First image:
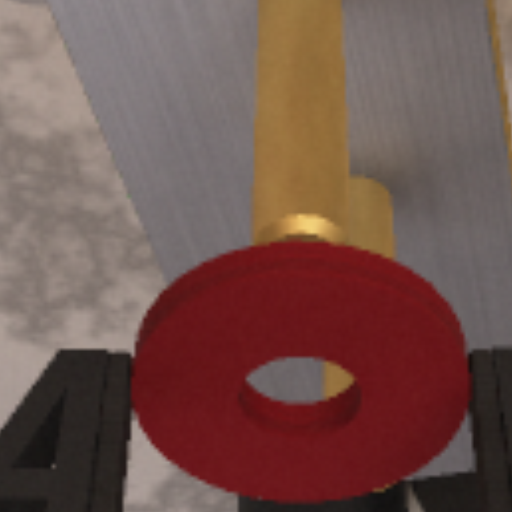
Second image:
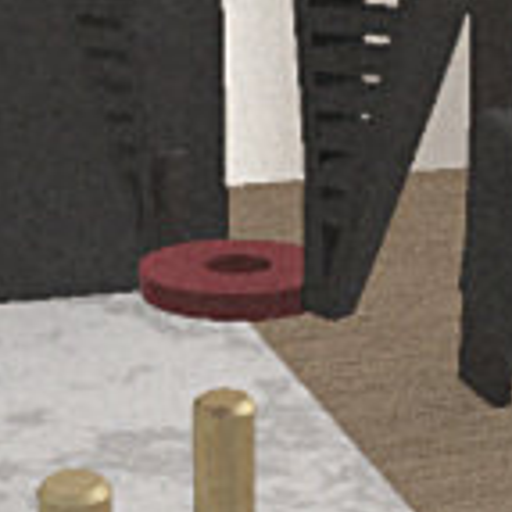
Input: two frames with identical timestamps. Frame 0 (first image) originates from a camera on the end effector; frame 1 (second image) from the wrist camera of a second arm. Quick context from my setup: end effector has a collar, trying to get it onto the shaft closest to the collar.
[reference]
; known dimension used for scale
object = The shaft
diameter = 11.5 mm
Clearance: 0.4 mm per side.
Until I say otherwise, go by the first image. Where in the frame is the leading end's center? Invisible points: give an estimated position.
(300, 363)

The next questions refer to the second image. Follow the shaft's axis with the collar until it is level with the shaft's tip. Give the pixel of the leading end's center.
(237, 391)

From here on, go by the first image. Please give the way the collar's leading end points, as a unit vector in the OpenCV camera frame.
[0.01, -0.75, 0.66]

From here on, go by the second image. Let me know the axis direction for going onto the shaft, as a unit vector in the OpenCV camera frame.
[0.04, 0.97, 0.23]

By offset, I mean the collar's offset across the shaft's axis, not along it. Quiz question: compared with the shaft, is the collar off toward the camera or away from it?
Away from it

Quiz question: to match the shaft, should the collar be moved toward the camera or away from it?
Toward it

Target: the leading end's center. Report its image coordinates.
(237, 291)

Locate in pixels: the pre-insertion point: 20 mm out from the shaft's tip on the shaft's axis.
(223, 289)

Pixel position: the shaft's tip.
(224, 396)

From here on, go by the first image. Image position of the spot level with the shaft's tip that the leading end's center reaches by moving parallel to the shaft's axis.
(299, 239)

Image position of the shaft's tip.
(301, 262)

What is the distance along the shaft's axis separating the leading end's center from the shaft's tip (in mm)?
18.7

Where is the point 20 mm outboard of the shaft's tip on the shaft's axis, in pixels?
(302, 395)
